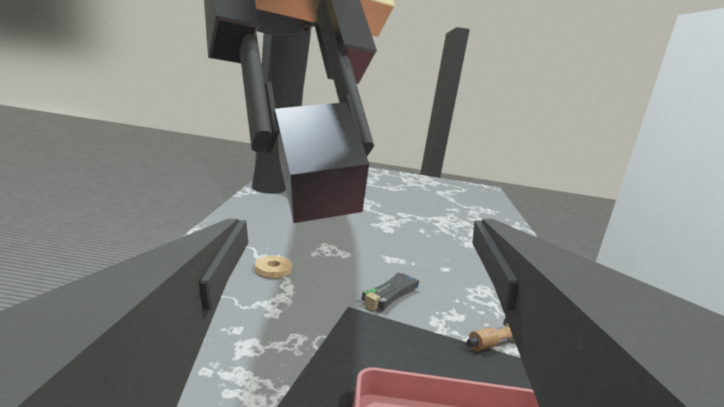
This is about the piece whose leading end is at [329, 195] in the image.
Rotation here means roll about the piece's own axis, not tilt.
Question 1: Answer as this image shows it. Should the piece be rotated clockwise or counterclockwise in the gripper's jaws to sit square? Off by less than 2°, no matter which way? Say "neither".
Clockwise

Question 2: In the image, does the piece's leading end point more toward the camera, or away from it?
Toward

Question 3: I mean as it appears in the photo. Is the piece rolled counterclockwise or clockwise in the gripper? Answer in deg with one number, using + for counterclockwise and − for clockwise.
17.5
